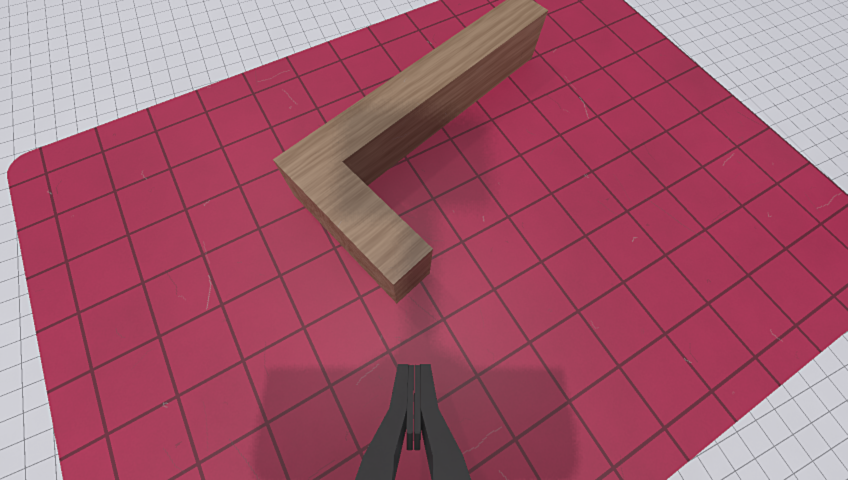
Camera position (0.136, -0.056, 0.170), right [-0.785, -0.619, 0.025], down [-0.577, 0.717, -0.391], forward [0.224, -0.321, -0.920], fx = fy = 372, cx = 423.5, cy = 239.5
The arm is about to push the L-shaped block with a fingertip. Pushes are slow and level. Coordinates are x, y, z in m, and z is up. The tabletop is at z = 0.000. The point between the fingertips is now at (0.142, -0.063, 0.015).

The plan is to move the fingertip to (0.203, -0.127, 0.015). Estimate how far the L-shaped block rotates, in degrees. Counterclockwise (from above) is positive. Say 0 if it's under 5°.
-7

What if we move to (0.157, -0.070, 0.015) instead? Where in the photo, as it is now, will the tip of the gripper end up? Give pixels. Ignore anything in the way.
(396, 334)

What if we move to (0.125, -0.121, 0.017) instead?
(528, 285)

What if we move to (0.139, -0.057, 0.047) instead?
(408, 389)

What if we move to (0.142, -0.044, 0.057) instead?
(369, 422)

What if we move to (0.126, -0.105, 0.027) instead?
(512, 308)
